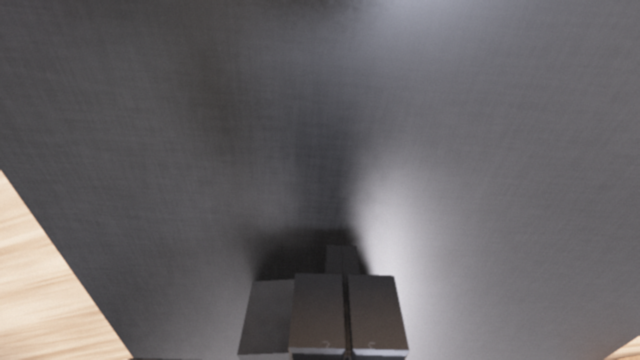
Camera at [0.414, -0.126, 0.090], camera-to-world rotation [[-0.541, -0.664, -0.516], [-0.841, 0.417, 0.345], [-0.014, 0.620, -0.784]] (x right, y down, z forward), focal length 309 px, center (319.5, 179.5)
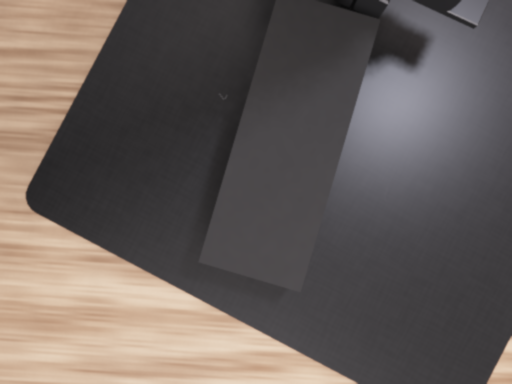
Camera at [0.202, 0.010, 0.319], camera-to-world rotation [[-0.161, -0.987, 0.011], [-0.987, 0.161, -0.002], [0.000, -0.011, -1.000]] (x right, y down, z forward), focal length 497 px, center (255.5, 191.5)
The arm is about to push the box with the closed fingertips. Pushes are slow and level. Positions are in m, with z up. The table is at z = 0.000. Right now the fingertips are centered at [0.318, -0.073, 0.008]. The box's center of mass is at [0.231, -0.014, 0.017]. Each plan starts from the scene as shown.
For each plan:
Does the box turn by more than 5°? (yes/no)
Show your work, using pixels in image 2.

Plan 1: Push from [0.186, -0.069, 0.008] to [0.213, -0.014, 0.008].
Center of mass: [287, 143]
Path: [386, 201] to [292, 174]
Looking along the push, its line passes 0.016 m left of the center of mass.
Pushing on the left turns it clockwise.
Answer: yes

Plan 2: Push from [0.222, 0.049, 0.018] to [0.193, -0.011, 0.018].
Center of mass: [287, 143]
Path: [188, 174] to [293, 205]
Looking along the push, its line passes 0.035 m right of the center of mass.
Pushing on the right turns it counterclockwise.
Answer: yes

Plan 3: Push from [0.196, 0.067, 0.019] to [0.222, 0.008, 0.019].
Center of mass: [287, 143]
Path: [164, 222] to [254, 164]
The line of the push goes through the center of mass.
The fingertip meets that side 49° from head-on, so it slides along it, and the force ends up right of the center of mass.
That turns it counterclockwise.
Answer: yes
